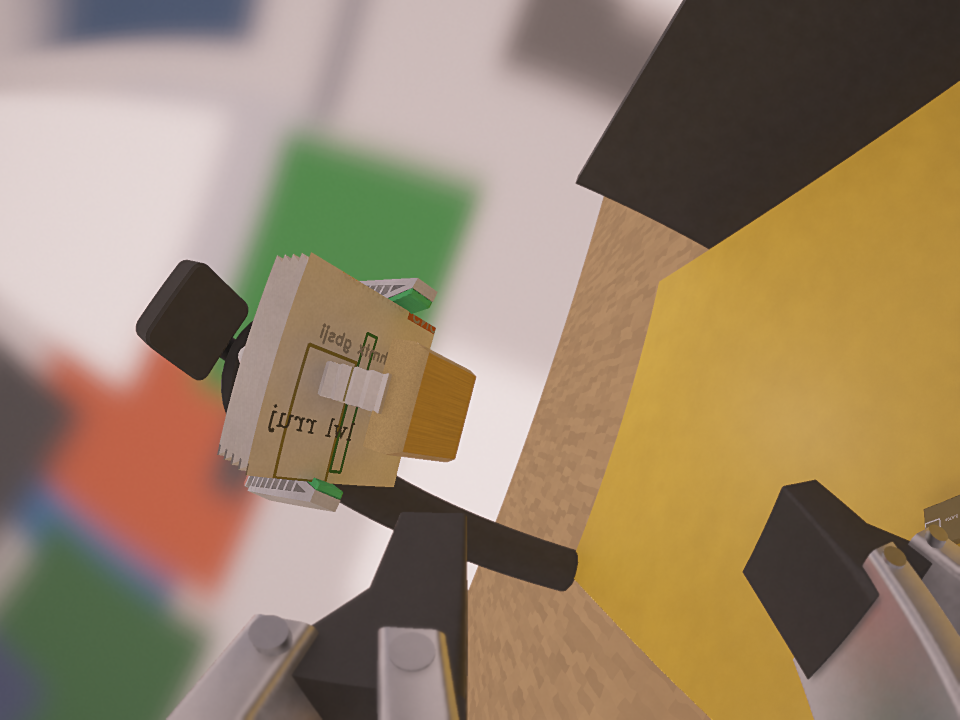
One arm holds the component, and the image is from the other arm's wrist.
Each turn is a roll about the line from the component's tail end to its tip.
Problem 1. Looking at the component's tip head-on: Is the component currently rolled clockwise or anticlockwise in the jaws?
Anticlockwise
